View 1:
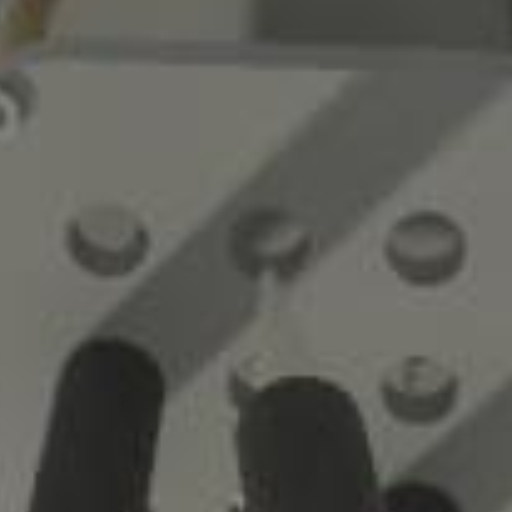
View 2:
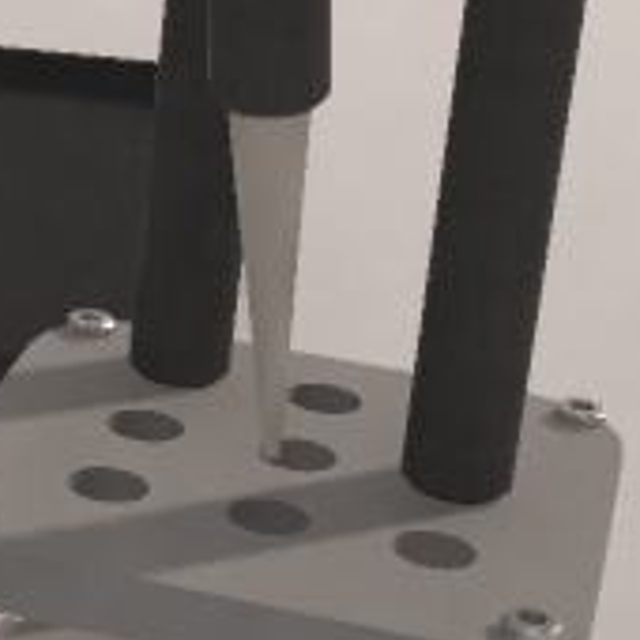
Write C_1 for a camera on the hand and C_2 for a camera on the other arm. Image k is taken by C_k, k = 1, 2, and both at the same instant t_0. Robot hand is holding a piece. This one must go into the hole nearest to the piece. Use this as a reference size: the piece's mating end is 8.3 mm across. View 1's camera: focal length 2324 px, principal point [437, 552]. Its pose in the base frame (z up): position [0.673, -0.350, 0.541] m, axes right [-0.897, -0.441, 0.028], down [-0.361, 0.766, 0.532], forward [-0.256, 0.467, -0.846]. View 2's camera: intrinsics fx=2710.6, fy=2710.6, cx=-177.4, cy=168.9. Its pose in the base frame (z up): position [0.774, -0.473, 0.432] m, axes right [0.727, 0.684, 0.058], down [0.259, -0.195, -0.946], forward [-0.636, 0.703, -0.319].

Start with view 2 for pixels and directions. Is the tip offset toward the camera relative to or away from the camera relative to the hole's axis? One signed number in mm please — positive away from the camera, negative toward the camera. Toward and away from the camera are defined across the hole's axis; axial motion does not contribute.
0.5

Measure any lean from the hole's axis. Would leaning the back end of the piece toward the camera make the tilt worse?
Yes

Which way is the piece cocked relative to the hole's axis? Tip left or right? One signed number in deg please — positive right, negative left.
6.5

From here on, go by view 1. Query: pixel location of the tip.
[268, 276]

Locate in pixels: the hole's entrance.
[267, 244]

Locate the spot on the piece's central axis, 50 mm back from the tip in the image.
[309, 484]

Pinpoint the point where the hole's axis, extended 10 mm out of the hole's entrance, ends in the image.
[264, 285]

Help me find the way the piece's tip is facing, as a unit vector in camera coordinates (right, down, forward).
[-0.13, -0.46, 0.88]

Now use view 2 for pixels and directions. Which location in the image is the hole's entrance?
[267, 516]

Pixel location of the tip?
[272, 455]

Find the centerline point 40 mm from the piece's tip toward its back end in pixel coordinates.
[269, 93]

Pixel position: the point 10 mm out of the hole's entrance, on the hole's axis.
[278, 429]

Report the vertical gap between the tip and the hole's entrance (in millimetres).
6.8 mm

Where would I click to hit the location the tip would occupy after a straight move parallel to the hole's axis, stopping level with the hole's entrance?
[264, 514]

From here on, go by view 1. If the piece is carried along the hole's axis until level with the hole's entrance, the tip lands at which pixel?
[271, 248]
